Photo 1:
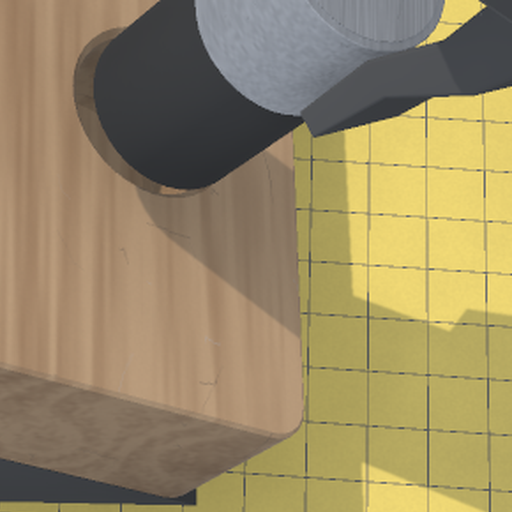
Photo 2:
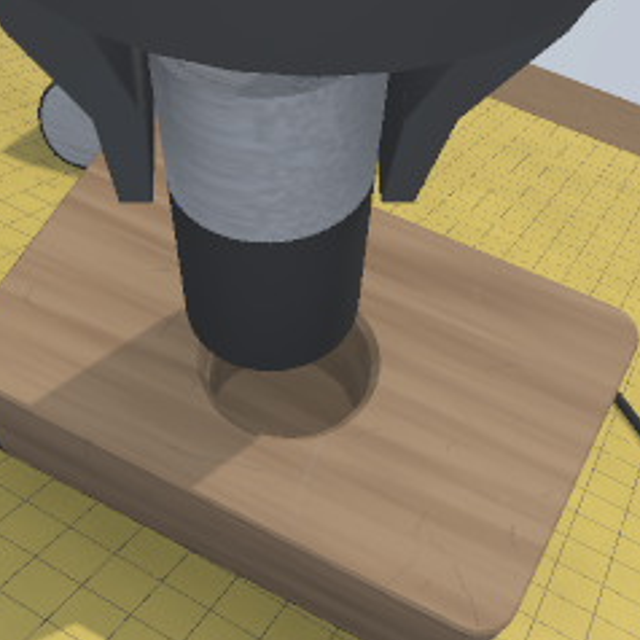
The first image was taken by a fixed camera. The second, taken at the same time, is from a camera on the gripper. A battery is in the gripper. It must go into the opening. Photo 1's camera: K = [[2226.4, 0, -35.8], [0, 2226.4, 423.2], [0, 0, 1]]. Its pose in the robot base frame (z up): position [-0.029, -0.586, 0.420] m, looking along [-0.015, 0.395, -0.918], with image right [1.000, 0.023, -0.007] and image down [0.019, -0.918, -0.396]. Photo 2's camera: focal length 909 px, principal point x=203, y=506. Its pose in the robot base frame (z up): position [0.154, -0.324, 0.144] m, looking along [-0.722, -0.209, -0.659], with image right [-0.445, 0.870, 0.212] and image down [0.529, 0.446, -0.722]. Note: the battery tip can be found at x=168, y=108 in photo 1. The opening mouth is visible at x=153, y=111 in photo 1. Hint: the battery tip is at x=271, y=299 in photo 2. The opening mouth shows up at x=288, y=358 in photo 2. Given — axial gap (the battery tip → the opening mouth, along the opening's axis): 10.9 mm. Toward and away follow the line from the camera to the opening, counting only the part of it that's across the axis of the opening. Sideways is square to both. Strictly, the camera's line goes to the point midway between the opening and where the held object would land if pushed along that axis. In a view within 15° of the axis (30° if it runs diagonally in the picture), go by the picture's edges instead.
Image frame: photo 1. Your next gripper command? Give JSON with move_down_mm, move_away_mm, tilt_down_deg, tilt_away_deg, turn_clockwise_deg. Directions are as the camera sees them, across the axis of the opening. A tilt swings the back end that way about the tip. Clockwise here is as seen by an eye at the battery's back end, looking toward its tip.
{"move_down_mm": -1.3, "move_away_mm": 7.3, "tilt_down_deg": -1, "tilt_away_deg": 4, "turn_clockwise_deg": 0}
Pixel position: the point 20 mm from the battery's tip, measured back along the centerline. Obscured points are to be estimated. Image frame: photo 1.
x=227, y=63
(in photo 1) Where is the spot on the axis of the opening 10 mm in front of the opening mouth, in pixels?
x=182, y=87
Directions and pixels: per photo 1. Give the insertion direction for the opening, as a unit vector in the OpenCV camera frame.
[-0.49, 0.33, 0.81]
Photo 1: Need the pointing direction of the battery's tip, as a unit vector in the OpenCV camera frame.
[-0.46, 0.28, 0.84]
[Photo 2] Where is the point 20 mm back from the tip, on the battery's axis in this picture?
x=270, y=226
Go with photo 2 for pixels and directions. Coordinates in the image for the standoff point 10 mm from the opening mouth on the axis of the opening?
x=290, y=331
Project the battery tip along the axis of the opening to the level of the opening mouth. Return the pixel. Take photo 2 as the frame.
x=269, y=331
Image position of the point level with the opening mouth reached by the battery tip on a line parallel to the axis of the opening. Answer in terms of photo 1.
x=136, y=134
